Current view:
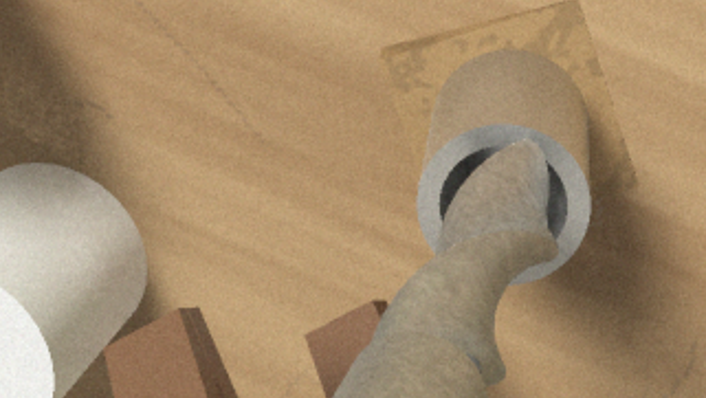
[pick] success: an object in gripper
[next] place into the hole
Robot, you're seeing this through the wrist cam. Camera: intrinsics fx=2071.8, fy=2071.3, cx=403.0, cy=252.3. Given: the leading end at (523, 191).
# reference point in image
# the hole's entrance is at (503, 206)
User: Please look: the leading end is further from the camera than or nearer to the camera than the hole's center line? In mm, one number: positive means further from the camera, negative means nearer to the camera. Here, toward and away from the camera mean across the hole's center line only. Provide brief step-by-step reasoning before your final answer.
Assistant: Leading end at (523, 191), hole at (503, 206)
Gap along the axis ≈ 0.5 mm
Pushed straight in, it lands at (523, 189)
Its miss has a component of 17.7 px nearer to the camera
Scale that way ≈ 9.9 px/mm
Offset = 17.7 / 9.9 = 1.8 mm
So: -1.8

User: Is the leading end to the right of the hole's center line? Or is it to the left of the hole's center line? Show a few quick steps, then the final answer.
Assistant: Leading end at (523, 191), hole at (503, 206)
Gap along the axis ≈ 0.5 mm
Pushed straight in, it lands at (523, 189)
Its miss has a component of 19.2 px to the right
Scale that way ≈ 10.65 px/mm
Offset = 19.2 / 10.65 = 1.8 mm
So: Right

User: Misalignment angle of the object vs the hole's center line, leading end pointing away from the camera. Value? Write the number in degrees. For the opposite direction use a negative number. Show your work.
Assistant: Leading end at (523, 191)
30 mm back along its center line: (461, 313)
If it were straight, that would be at (515, 326)
The difference has a component of 7.9 px nearer to the camera
At about 11.3 px/mm, that's 7.9 / 11.3 = 0.7 mm
Its rear end leans asin(0.7 / 30) = 1° that way, so its leading end points further from the camera
So: 1
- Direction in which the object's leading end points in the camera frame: [0.22, -0.35, 0.91]
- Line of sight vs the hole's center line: 22°
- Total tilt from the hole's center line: 9°
